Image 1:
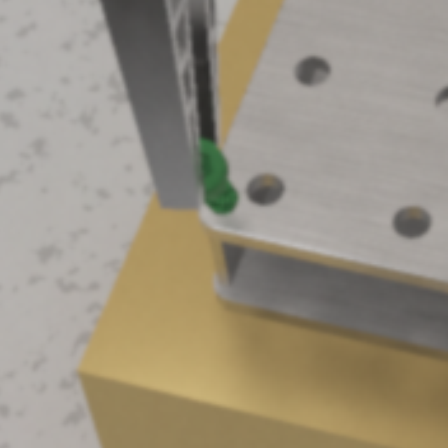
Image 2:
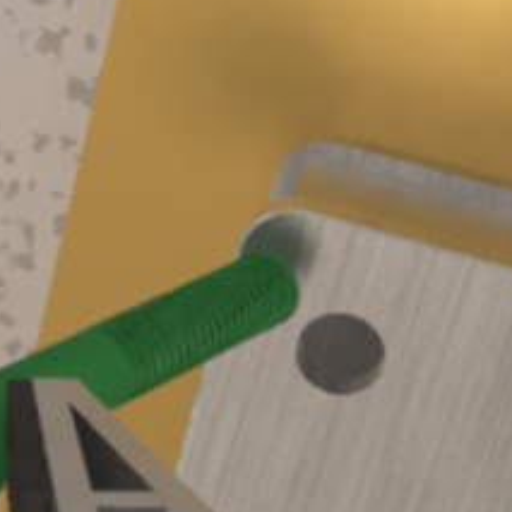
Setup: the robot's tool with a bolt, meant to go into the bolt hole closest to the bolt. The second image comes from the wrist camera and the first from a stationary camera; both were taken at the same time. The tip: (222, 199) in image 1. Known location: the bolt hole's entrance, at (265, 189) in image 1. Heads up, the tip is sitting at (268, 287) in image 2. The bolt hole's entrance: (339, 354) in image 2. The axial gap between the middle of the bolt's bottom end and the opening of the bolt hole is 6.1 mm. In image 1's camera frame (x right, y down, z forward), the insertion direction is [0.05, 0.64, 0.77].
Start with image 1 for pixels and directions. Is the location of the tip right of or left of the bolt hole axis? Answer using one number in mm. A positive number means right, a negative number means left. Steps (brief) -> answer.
Tip at (222, 199), bolt hole at (265, 189)
Gap along the axis ≈ 6.1 mm
Pushed straight in, it lands at (225, 213)
Its miss has a component of 43.6 px left
Scale that way ≈ 4.2 px/mm
Offset = 43.6 / 4.2 = 10.4 mm
Final answer: -10.4
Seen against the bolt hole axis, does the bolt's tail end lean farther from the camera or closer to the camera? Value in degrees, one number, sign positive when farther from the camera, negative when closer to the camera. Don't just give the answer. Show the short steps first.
If it were straight, the bolt would be seen about 35° from end-on
It's seen about 9° from end-on
Its tail end leans 35 - 9 = 26° closer to the camera, so its tip points farther from the camera
Final answer: -26
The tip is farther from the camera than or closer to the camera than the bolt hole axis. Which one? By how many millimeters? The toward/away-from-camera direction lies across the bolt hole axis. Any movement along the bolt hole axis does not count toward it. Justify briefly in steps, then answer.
Image 1: tip at (222, 199), bolt hole at (265, 189)
Image 2: tip at (268, 287), bolt hole at (339, 354)
Let g be the gap along the axis, d the offset away from image 1's camera, and s the offset to the right in image 1
s ≈ -10.4 mm
In image 1 it looks -0.4 mm out along the axis: 0.57 g + 0.82 d + 0.01 s = -0.4
In image 2 it looks -4.8 mm out along the axis: 0.35 g - 0.41 d + 0.84 s = -4.8
Solving: g = 6.0 mm, d = -4.5 mm
Final answer: Closer, 4.5 mm
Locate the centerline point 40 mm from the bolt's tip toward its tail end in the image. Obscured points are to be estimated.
(204, 175)
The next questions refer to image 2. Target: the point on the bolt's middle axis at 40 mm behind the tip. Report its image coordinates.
(7, 413)
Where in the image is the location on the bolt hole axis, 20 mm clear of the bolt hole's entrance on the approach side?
(320, 423)
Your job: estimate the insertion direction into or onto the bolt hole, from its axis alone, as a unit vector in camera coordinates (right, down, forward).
[0.32, -0.28, 0.91]
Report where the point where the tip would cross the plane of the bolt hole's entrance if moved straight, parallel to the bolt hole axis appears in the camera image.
(275, 270)
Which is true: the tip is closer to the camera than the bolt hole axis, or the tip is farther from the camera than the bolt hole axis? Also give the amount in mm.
Closer, 6.7 mm
